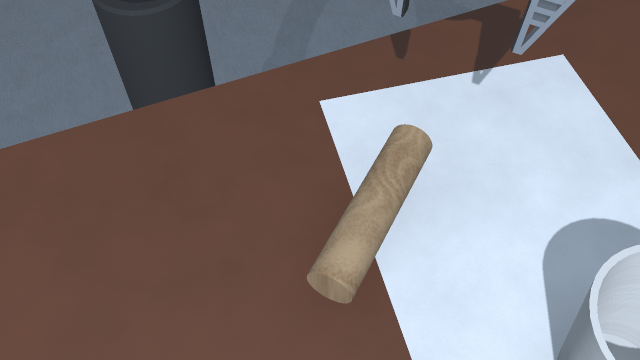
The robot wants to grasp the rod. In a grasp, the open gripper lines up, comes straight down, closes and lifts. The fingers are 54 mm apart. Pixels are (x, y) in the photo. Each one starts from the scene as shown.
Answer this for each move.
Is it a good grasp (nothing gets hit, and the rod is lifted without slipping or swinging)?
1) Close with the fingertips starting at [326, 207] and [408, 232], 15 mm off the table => Yes.
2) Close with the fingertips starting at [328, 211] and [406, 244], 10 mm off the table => Yes.
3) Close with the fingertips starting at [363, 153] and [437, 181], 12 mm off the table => Yes.
